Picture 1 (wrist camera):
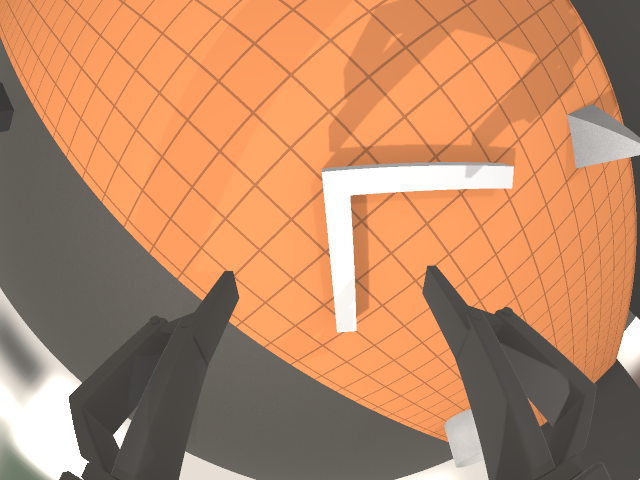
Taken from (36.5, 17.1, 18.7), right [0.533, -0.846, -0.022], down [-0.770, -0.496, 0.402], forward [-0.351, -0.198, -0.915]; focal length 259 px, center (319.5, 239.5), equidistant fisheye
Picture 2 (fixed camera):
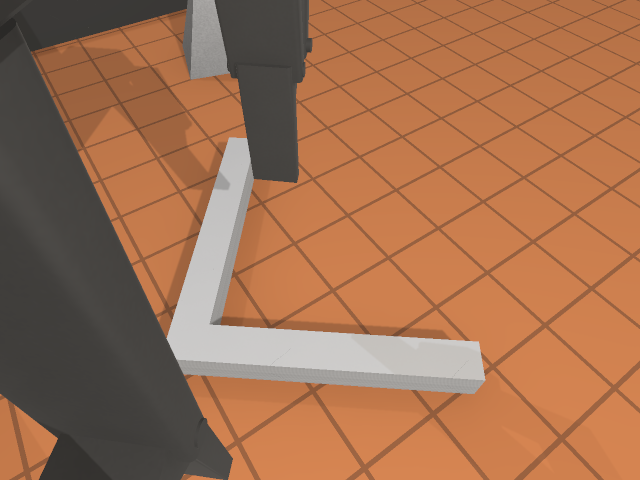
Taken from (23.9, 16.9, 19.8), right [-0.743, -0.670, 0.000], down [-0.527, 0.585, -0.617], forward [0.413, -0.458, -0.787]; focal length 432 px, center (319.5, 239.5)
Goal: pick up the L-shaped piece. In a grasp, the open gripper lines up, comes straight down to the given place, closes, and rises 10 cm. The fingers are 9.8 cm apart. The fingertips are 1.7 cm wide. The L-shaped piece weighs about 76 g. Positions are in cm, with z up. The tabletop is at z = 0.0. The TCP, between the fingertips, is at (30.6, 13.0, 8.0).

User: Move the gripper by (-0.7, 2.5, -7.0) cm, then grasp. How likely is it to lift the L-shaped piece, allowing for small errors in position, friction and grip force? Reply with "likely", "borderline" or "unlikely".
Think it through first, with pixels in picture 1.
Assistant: Open fingertips: (232, 224) and (362, 220)
Their height above the table: 1.0 cm
Way in: clear.
The fingers overlap it by 0.7 cm from their tips.
Width at the pads: 1.7 cm
Once gripped, the pads press on it head-on.
Weight: about 76 g
Center of mass: (388, 219), 3.7 cm horizontally from the middle of where it's gripped
The pads can hold that.
Answer: likely
